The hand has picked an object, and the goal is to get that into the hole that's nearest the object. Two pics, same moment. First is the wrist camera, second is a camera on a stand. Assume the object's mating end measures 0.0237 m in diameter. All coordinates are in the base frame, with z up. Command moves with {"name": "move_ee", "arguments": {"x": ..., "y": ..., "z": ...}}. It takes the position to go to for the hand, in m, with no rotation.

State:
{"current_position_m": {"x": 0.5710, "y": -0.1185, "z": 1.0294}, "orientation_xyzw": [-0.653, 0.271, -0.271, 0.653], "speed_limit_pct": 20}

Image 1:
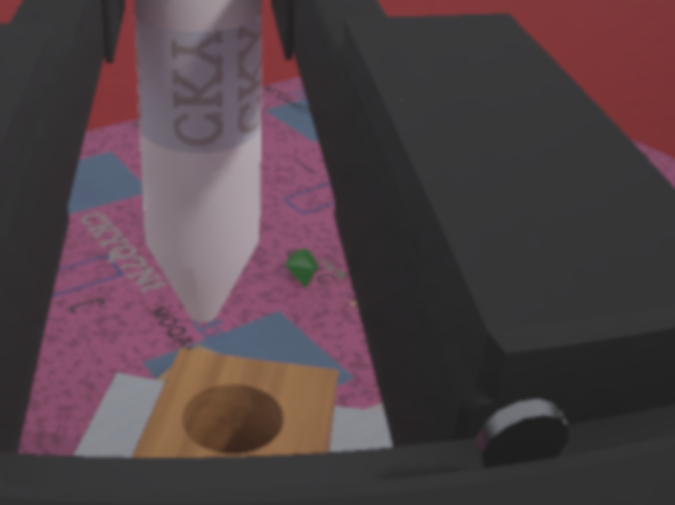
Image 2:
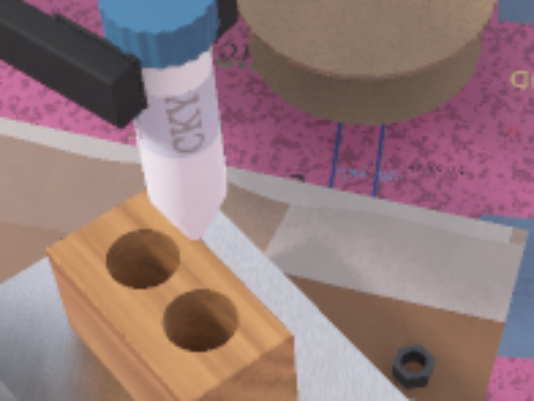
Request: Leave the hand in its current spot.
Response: {"name": "move_ee", "arguments": {"x": 0.5710, "y": -0.1185, "z": 1.0294}}

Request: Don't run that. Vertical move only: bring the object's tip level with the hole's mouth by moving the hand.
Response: {"name": "move_ee", "arguments": {"x": 0.5710, "y": -0.1185, "z": 0.9925}}
